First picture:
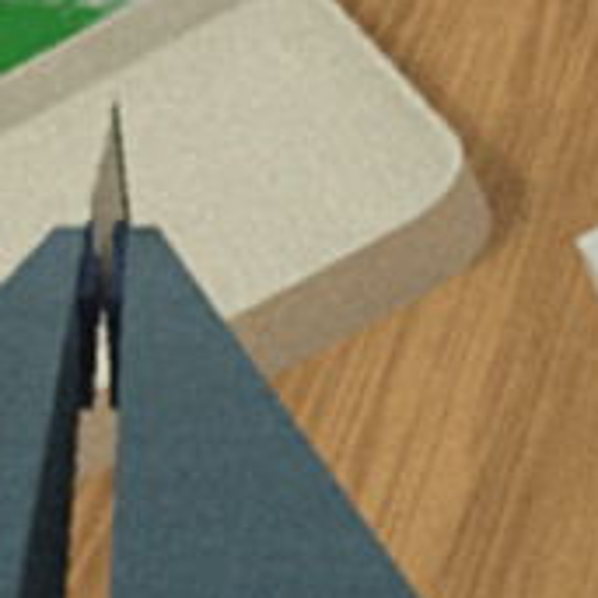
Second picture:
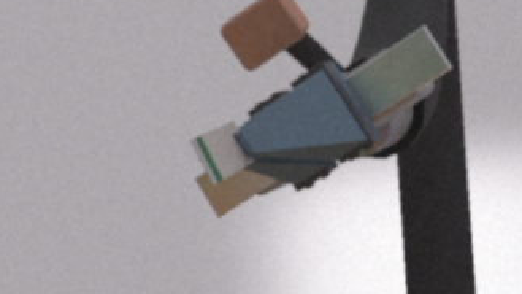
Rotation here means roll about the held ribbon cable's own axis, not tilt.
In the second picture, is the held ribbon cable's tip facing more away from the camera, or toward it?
Toward
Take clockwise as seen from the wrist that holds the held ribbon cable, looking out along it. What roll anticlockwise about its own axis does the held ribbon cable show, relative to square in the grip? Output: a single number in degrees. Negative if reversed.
+6.0
